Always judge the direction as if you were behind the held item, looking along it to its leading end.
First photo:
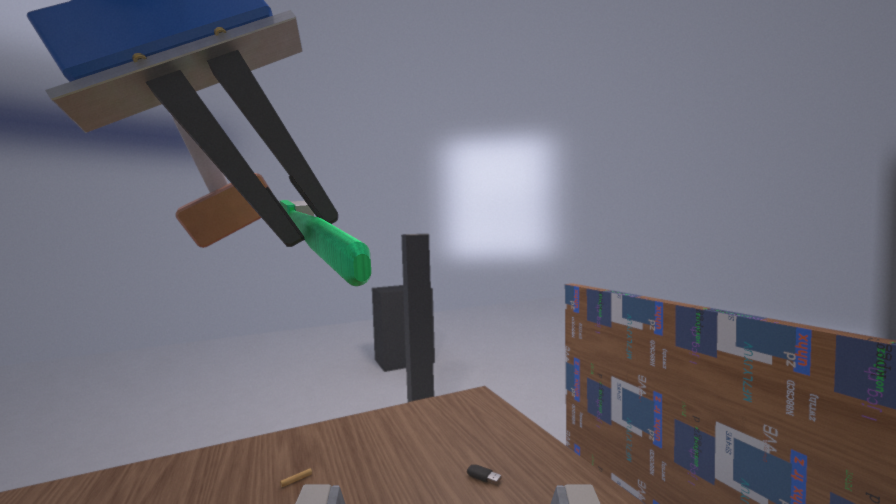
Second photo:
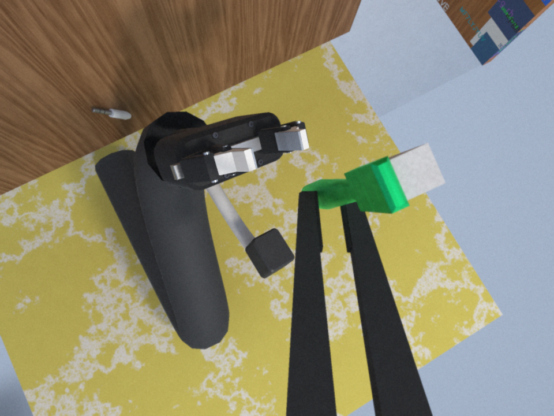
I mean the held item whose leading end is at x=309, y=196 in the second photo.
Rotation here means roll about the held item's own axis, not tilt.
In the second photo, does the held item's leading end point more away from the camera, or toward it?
away

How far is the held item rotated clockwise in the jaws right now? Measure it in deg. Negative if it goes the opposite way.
-24

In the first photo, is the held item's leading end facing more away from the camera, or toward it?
toward
